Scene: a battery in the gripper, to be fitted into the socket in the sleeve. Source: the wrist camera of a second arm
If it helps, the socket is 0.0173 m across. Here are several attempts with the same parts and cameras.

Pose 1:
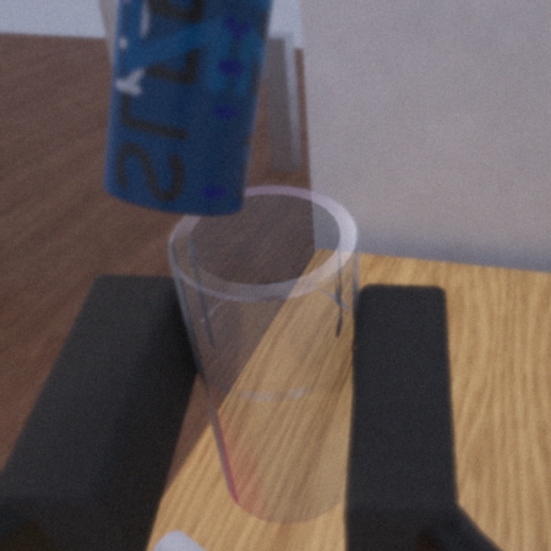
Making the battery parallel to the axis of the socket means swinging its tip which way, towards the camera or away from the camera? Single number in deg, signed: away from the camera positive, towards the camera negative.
19.8
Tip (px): (175, 199)
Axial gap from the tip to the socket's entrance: 6 mm

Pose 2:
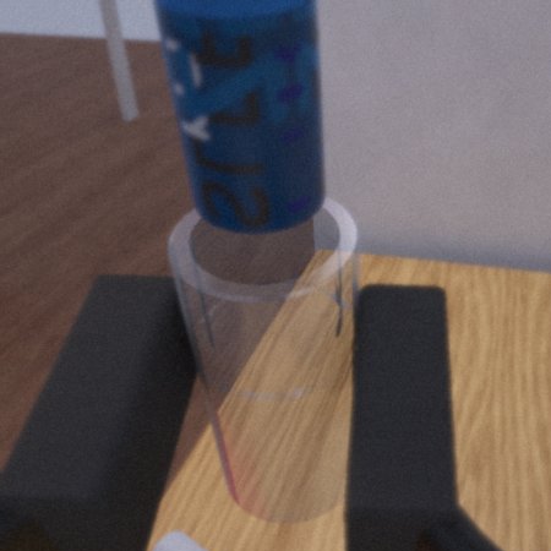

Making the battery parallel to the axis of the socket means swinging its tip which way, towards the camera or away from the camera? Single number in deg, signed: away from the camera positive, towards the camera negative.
0.0
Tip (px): (260, 197)
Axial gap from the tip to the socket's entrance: 5 mm

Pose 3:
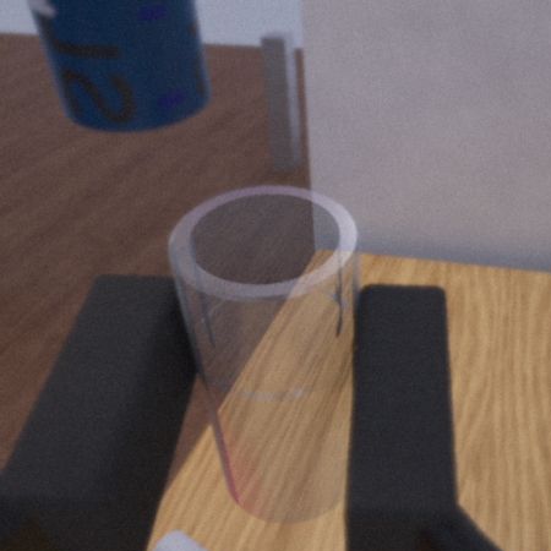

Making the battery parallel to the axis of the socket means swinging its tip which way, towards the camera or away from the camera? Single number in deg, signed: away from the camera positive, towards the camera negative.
0.0
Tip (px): (139, 101)
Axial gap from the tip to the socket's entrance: 15 mm

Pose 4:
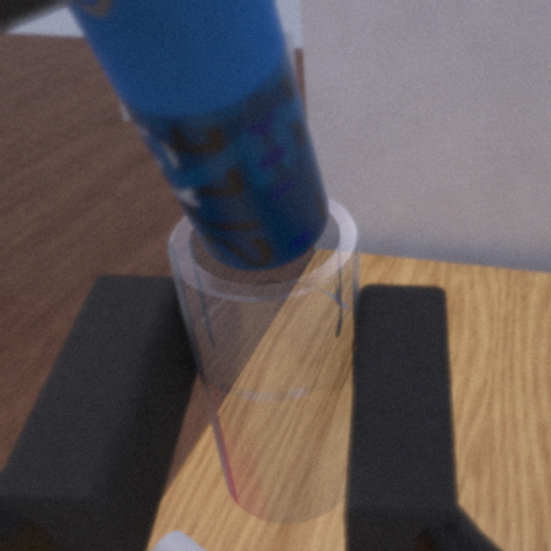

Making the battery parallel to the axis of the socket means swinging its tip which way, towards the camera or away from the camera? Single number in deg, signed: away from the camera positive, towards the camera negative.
-15.3
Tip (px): (264, 218)
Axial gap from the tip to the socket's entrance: 4 mm

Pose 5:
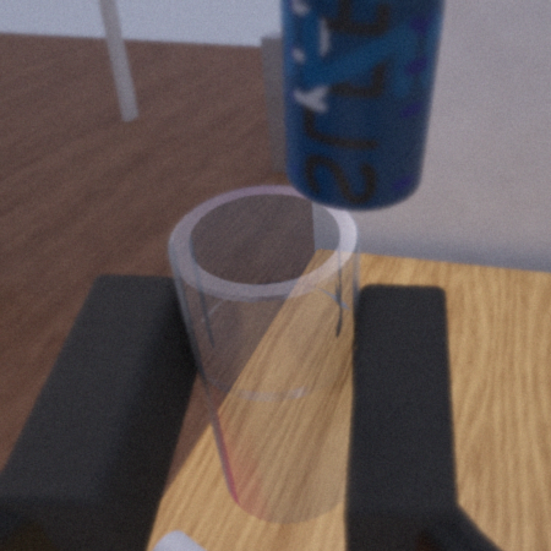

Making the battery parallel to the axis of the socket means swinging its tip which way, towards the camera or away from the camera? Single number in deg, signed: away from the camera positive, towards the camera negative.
-3.1
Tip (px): (354, 172)
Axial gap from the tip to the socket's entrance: 9 mm
